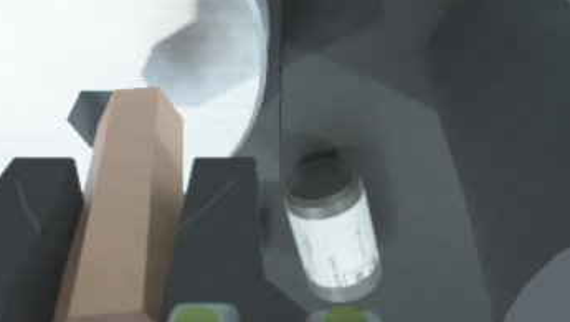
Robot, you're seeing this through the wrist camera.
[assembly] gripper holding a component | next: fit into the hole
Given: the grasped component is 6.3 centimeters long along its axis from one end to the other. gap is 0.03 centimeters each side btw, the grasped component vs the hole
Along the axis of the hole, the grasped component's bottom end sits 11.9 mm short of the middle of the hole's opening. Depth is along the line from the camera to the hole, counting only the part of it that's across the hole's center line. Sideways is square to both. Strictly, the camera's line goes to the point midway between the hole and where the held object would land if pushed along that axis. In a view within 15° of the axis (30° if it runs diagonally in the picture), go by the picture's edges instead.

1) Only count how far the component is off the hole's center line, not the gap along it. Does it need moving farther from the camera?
Yes.
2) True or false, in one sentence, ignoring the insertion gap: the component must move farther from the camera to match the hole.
True, it must move farther from the camera.
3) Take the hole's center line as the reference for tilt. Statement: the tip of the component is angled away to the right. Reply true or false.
false
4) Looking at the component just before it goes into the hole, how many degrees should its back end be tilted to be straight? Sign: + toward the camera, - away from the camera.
-7°
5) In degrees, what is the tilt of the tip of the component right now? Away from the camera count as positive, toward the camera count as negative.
+7°
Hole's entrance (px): [105, 120]
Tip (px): [141, 120]
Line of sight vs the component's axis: 27°
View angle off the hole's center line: 33°
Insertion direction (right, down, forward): [0.00, -0.56, 0.83]
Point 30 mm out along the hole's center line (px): [67, 203]
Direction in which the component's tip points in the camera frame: [-0.14, -0.50, 0.85]
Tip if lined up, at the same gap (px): [91, 149]
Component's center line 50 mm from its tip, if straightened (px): [74, 304]
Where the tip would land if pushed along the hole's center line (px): [151, 92]
